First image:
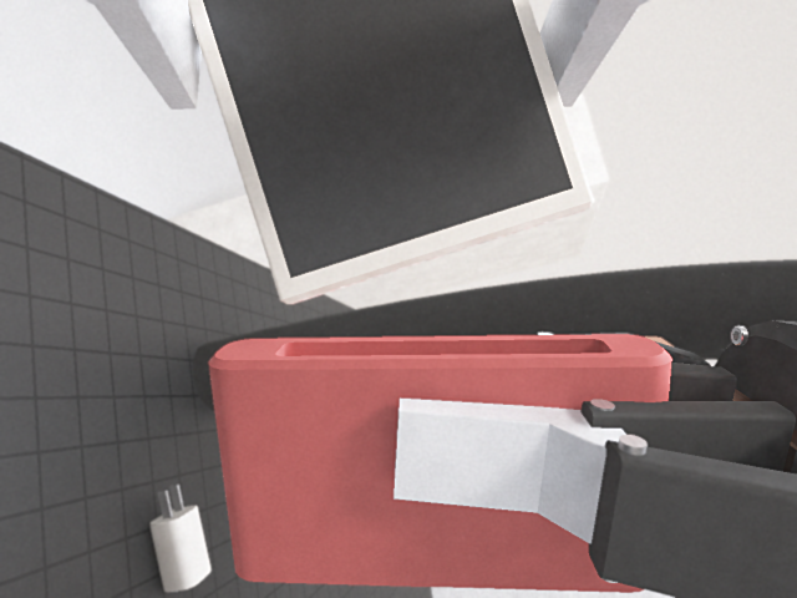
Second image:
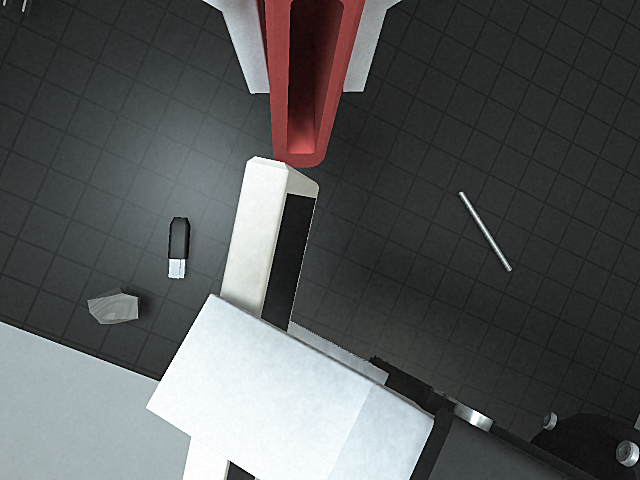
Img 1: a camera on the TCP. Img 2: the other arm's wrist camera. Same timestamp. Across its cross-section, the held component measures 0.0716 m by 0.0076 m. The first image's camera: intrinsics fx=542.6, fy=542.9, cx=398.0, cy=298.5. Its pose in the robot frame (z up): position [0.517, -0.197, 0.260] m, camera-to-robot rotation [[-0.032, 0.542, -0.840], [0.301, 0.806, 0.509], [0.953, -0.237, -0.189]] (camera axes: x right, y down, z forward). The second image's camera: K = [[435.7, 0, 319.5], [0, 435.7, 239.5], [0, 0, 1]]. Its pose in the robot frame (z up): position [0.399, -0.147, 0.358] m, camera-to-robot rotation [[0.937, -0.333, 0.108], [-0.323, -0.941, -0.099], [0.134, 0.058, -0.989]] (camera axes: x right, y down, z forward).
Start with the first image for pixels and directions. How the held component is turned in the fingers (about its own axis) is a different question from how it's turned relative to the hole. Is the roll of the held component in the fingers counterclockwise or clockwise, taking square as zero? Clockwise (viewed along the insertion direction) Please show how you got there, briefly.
Across its tip, its midline runs from x=289, y=304 to x=585, y=209
Square in the fingers, that would run from x=288, y=304 to x=584, y=210
So it's rolled about 2° clockwise
Answer: Clockwise
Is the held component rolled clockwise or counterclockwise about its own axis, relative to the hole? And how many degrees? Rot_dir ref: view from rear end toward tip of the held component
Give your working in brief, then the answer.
Across its tip, its midline runs from x=289, y=304 to x=585, y=209
Matched to the hole, that would run from x=294, y=303 to x=592, y=206
So it's rolled about 8° counterclockwise
Answer: Counterclockwise, 8 deg
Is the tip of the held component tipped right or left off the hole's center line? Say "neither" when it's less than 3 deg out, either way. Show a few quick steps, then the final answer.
Tip at x=438, y=256
50 mm back along its center line: x=369, y=43
If it were straight, that would be at x=432, y=10
The difference has a component of 66.5 px left
At about 4.71 px/mm, that's 66.5 / 4.71 = 14.1 mm
Its rear end leans asin(14.1 / 50) = 16° that way, so its tip points right
Answer: Right
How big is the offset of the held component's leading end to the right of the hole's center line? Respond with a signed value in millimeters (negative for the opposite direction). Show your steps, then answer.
Tip at x=438, y=256, hole at x=439, y=347
Gap along the axis ≈ 20.1 mm
Pushed straight in, it lands at x=439, y=343
Its miss has a component of 0.8 px right
Scale that way ≈ 4.39 px/mm
Offset = 0.8 / 4.39 = 0.2 mm
Answer: 0.2
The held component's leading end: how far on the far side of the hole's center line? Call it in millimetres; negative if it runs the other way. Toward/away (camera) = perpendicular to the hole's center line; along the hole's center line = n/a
3.1
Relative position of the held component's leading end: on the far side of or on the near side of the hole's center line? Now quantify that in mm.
Far side, 3.1 mm
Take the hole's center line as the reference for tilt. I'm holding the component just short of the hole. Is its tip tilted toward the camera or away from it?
Toward the camera.
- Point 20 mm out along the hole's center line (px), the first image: x=437, y=259
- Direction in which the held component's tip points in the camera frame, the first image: [0.30, 0.95, -0.01]
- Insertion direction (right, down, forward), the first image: [0.04, 0.97, 0.23]
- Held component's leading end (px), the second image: x=295, y=173
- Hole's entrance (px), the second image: x=306, y=100
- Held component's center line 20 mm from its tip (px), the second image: x=279, y=250
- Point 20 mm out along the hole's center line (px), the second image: x=307, y=173
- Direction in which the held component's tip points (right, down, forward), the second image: [0.22, -0.97, -0.09]
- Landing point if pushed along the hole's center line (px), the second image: x=294, y=99
